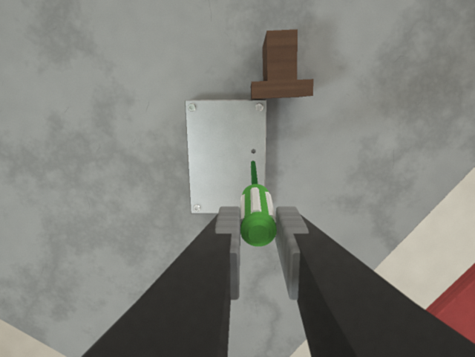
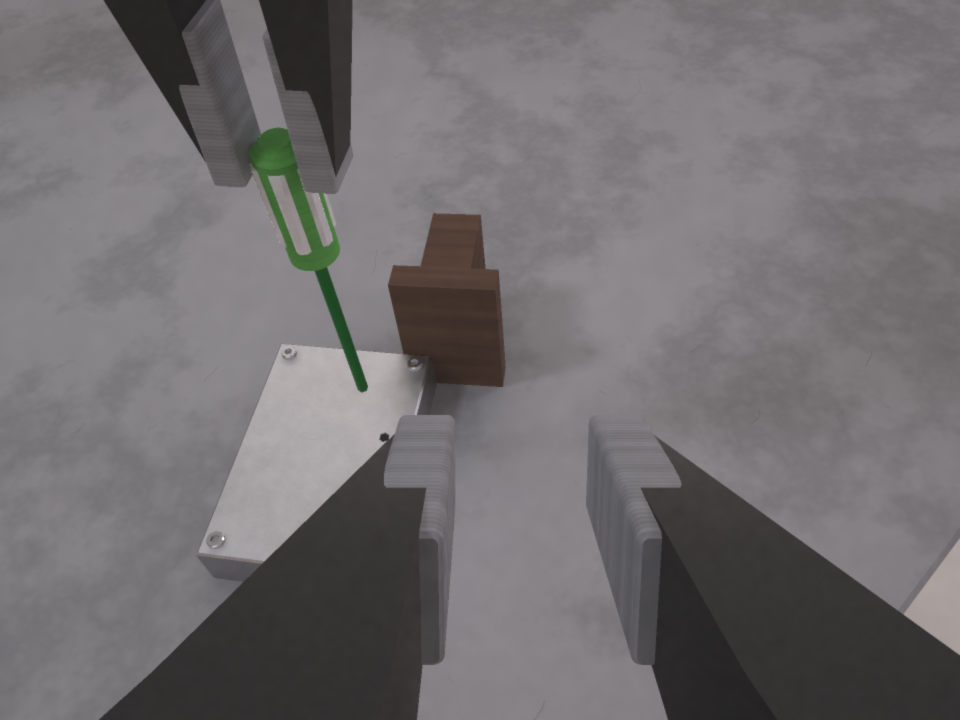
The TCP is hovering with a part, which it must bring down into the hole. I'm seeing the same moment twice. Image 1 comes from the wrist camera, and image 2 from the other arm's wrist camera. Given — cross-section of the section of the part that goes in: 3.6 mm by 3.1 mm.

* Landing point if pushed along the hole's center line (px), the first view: [252, 154]
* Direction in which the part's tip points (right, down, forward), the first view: [0.01, -0.32, 0.95]
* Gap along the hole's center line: 33 mm
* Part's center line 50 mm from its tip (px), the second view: [328, 290]

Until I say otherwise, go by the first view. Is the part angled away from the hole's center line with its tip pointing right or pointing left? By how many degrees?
0 degrees
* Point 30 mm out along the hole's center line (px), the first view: [254, 158]
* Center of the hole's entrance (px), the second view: [384, 437]
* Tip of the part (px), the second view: [363, 388]

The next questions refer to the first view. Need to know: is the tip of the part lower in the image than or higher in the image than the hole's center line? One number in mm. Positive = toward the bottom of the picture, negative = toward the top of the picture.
3

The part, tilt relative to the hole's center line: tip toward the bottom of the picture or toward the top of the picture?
Up

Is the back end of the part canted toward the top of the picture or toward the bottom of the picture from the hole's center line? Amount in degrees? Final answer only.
Down, 3 degrees
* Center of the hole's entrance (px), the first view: [253, 151]

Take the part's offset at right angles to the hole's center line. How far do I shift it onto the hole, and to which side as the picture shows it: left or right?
1 mm to the right
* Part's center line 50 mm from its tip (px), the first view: [254, 186]
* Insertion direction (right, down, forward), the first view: [0.02, -0.26, 0.97]
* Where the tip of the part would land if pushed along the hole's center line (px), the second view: [379, 443]
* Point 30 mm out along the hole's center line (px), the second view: [369, 388]
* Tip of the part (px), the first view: [253, 162]

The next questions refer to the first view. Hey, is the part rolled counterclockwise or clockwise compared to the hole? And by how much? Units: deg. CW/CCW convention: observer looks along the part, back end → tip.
Unclear from this view: somewhere between 20 degrees clockwise and 7 degrees counterclockwise. I'd look again from closer, or from another side.
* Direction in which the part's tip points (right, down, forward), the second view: [0.07, 0.58, 0.81]
